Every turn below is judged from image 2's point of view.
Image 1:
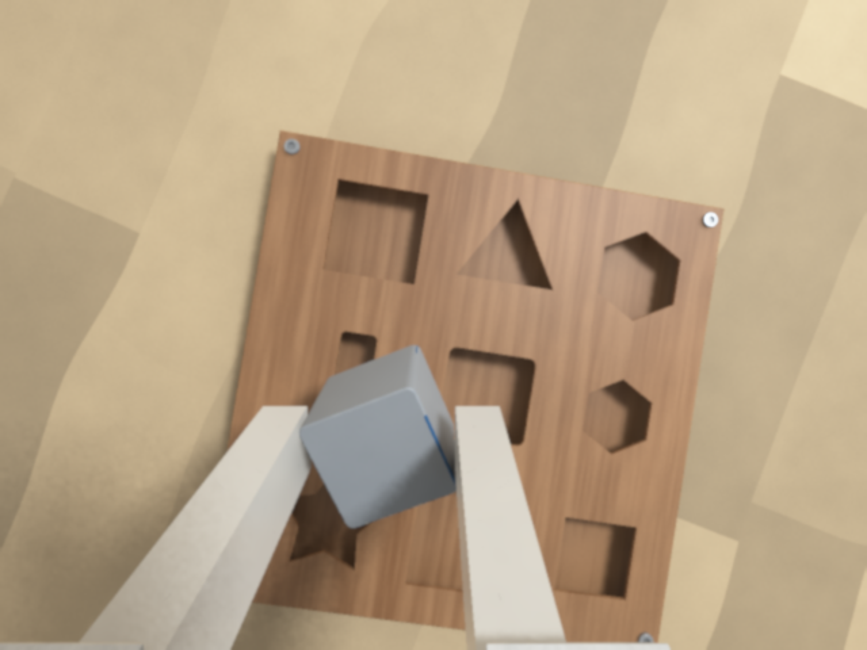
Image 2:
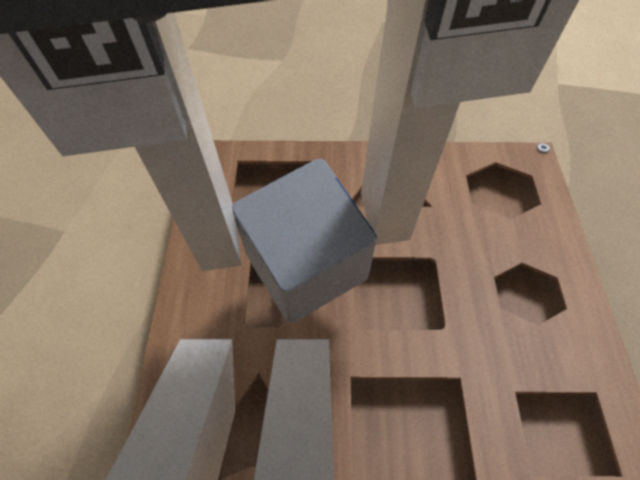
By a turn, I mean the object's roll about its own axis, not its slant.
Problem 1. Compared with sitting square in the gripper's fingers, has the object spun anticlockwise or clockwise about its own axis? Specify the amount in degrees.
Anticlockwise, 22.1 deg
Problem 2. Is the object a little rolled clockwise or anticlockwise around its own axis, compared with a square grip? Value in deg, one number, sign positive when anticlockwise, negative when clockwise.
+22.1
